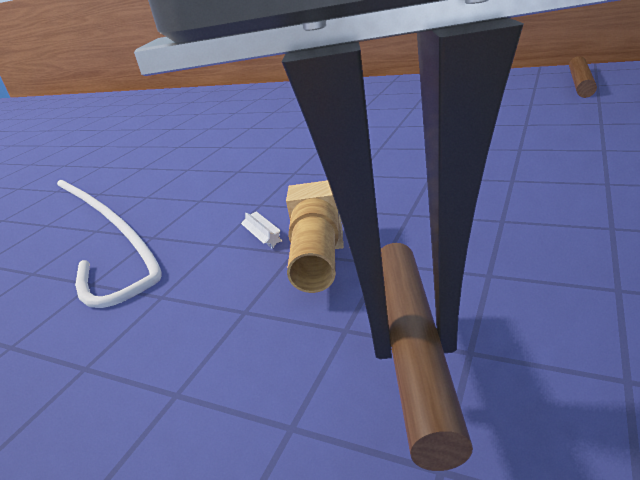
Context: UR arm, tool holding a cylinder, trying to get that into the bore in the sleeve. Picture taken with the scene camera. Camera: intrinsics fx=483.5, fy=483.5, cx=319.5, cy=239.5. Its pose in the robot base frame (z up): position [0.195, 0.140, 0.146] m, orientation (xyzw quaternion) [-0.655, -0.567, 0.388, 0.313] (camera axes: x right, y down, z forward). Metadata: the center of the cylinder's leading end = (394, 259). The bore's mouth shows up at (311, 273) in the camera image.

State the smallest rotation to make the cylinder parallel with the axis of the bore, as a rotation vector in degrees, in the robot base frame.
[0, 0, -1]
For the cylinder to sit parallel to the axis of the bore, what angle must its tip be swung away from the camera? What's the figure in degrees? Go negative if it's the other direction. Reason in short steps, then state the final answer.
If it were straight, the cylinder would be seen about 34° from end-on
It's seen about 34° from end-on
Its tail end leans 34 - 34 = 0°
Answer: 0
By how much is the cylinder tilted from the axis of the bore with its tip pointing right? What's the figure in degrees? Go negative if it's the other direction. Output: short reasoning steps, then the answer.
Tip at (394, 259)
50 mm back along its center line: (414, 339)
If it were straight, that would be at (411, 340)
The difference has a component of 2.5 px right
At about 3.02 px/mm, that's 2.5 / 3.02 = 0.8 mm
Its tail end leans asin(0.8 / 50) = 1° that way, so its tip points left
Answer: -1
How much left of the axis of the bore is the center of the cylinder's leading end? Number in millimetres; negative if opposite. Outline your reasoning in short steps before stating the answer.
Tip at (394, 259), bore at (311, 273)
Gap along the axis ≈ 12.6 mm
Pushed straight in, it lands at (391, 243)
Its miss has a component of 82.2 px right
Scale that way ≈ 2.2 px/mm
Offset = 82.2 / 2.2 = 37.4 mm
Answer: -37.4
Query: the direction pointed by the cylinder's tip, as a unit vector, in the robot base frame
[-1.00, 0.06, -0.01]
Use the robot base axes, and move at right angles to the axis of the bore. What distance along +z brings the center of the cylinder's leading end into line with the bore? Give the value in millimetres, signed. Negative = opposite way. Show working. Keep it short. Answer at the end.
Move right ≈ -37.3 mm, along [0.08, 0.99, -0.07]
Move farther from the camera ≈ 13.6 mm, along [-0.01, -0.07, -1.00]
z: -37.3 × -0.07 + 13.6 × -1.0 = -11.0 mm
Answer: -11.0
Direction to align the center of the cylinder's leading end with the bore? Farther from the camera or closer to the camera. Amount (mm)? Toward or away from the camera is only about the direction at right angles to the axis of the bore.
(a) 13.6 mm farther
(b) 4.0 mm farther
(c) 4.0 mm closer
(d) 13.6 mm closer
a
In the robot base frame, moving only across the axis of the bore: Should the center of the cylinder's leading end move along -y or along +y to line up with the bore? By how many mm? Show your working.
Move right ≈ -37.3 mm, along [0.08, 0.99, -0.07]
Move farther from the camera ≈ 13.6 mm, along [-0.01, -0.07, -1.00]
y: -37.3 × 0.99 + 13.6 × -0.07 = -37.9 mm
Answer: 37.9 mm -y
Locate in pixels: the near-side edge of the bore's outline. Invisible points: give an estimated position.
(309, 255)
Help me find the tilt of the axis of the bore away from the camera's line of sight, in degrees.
35
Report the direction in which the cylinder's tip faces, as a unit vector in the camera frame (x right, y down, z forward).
[0.00, -0.50, 0.86]
